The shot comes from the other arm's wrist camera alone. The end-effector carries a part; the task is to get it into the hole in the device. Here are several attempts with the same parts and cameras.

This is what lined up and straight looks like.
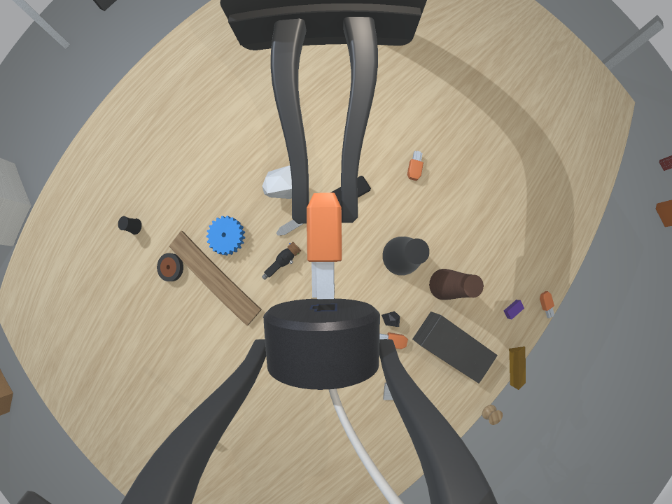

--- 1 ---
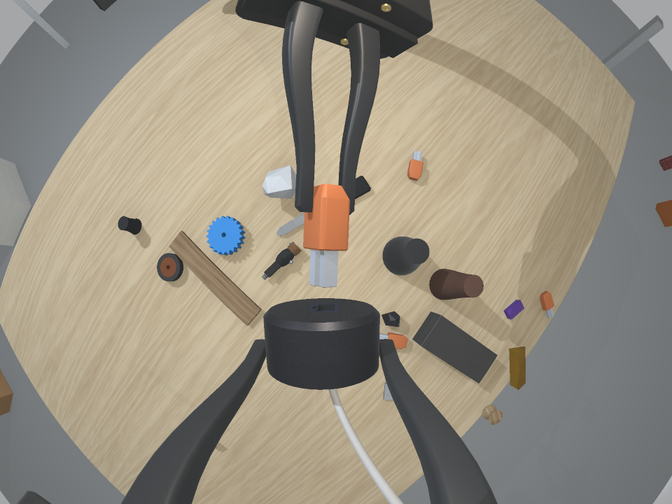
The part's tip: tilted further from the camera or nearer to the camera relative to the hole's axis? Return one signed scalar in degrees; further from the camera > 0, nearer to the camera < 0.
1
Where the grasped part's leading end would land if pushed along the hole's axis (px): (323,305)

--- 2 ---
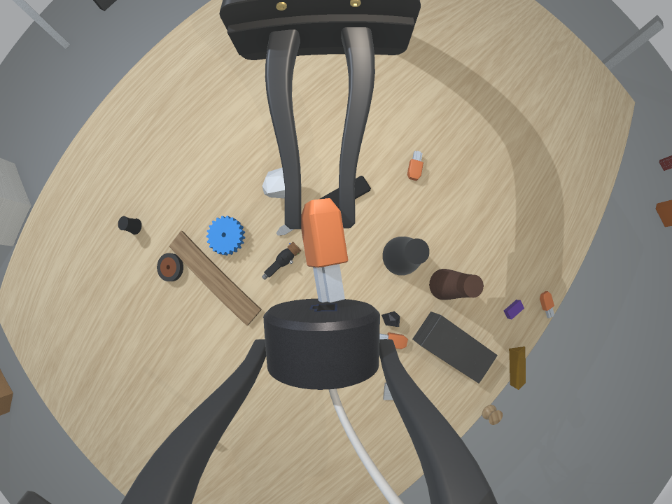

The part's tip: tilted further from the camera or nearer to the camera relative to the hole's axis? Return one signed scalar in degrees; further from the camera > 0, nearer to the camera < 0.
0
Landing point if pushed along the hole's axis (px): (332,305)
